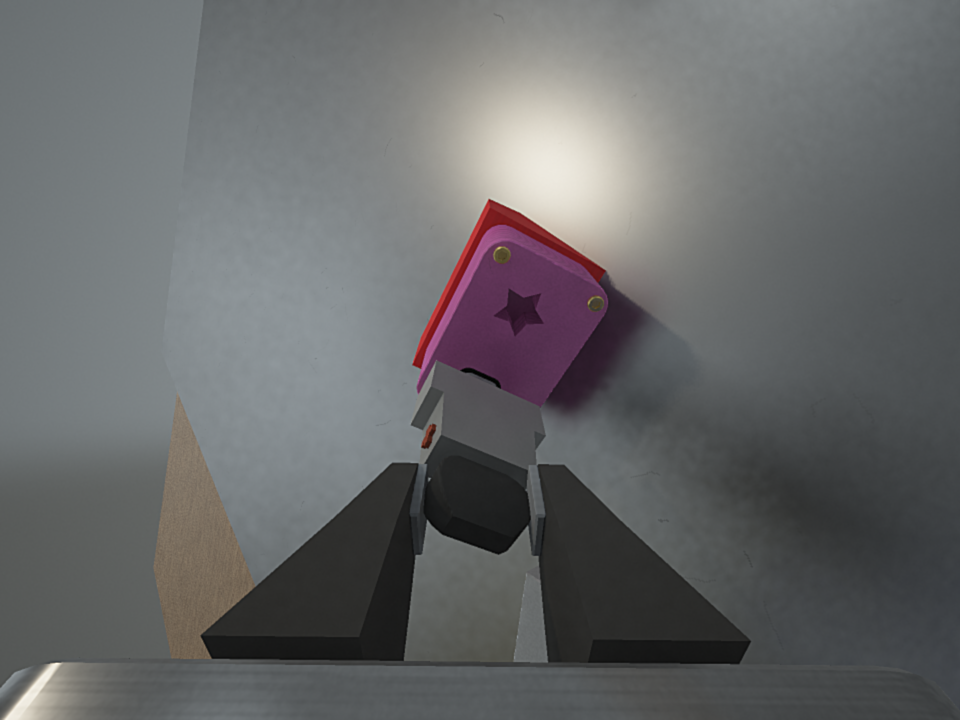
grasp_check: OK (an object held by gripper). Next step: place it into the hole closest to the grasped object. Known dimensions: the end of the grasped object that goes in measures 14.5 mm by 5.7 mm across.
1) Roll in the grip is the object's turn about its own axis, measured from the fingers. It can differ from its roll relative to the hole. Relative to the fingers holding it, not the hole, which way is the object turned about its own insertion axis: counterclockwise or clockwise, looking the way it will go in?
Clockwise
